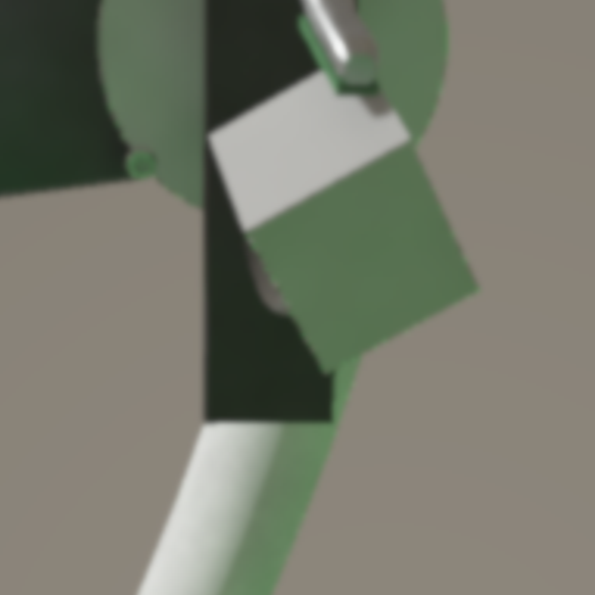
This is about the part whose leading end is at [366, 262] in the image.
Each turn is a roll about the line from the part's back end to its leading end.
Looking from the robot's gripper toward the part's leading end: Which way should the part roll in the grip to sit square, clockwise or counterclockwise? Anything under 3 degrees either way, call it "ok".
counterclockwise
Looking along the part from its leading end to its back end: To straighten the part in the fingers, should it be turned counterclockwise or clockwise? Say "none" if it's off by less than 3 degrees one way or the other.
clockwise
